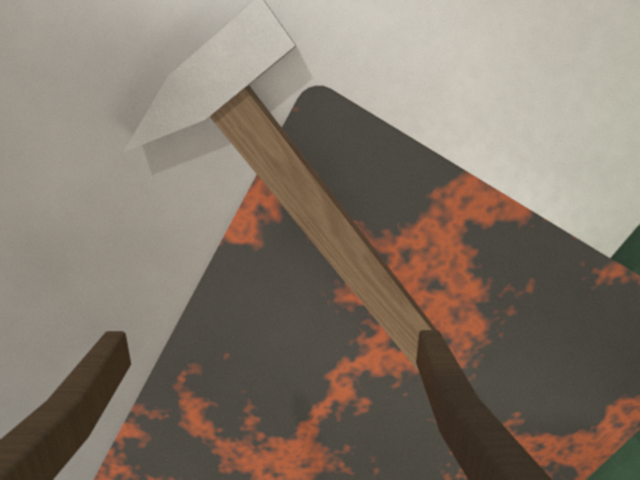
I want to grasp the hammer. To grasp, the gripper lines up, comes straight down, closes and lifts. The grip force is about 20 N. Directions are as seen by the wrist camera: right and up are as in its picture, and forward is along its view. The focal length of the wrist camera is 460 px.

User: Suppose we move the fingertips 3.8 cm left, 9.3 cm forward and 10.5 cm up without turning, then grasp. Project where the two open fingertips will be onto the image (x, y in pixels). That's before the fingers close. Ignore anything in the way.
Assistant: (131, 76) and (294, 77)

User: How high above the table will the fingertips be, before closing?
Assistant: 1.5 cm

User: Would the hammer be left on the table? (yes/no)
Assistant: no

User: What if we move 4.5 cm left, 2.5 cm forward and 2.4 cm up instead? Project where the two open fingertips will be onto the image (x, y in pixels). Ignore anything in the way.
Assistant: (19, 255) and (260, 255)

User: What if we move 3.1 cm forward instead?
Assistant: (167, 326) and (397, 326)

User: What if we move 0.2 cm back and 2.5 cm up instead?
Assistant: (125, 254) and (418, 254)

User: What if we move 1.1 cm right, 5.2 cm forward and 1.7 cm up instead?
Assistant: (216, 272) and (418, 271)
